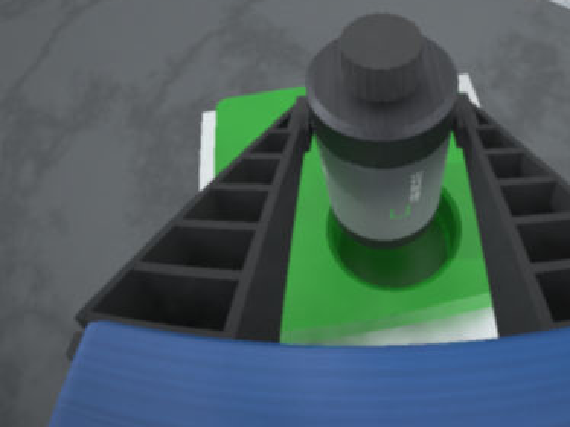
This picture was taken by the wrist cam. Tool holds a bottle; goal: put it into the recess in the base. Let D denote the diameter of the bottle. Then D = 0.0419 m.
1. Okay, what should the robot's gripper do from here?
Swing the bottle's tail end 3° nearer to the camera, pivoting on its lower end. Shift the bottle 3.7 mm to the right and 9.0 mm nearer to the camera. Then push it straight in.
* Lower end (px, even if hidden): (384, 202)
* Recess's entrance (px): (394, 226)
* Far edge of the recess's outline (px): (393, 170)
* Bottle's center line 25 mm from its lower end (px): (383, 170)
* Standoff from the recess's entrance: 2.4 mm
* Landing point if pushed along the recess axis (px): (384, 205)
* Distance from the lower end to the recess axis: 9.7 mm
